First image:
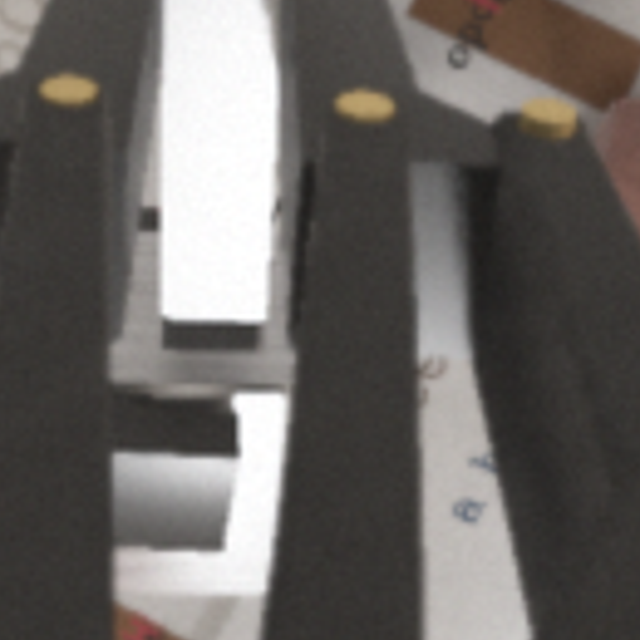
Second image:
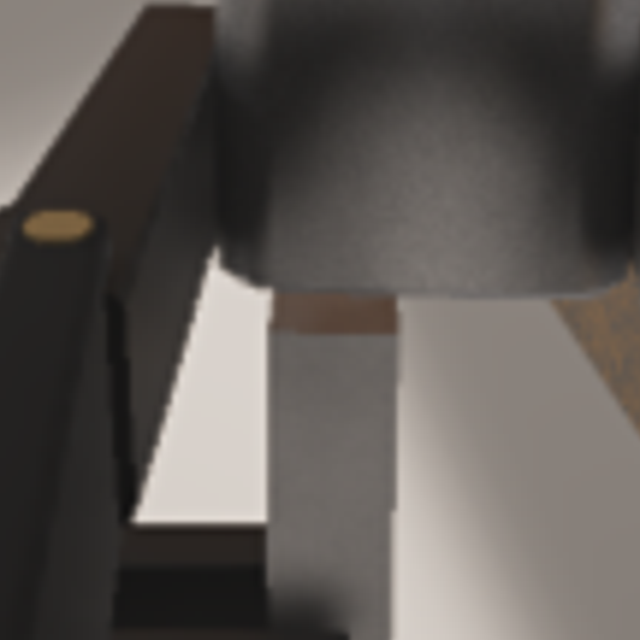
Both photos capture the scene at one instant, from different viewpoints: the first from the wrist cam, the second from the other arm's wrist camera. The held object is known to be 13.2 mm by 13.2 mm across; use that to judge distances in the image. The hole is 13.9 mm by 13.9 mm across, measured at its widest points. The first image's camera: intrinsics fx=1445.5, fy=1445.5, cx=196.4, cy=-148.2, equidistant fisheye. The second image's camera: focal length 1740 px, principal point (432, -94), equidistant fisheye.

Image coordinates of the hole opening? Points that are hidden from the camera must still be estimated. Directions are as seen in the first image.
(212, 319)
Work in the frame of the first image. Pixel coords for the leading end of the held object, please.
(214, 288)
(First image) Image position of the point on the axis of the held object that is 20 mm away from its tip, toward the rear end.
(217, 161)
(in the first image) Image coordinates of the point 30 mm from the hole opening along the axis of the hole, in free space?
(217, 135)
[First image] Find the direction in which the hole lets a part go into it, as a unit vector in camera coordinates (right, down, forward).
[-0.02, 0.95, 0.32]
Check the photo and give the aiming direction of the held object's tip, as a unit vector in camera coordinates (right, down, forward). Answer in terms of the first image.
[-0.02, 0.95, 0.32]
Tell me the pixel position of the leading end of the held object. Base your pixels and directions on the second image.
(334, 309)
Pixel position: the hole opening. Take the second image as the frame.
(383, 228)
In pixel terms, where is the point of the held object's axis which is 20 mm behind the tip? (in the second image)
(332, 478)
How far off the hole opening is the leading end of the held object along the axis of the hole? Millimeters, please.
9.0 mm
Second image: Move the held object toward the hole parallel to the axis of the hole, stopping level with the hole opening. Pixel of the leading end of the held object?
(335, 227)
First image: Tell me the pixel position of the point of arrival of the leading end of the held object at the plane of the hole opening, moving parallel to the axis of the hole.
(212, 341)
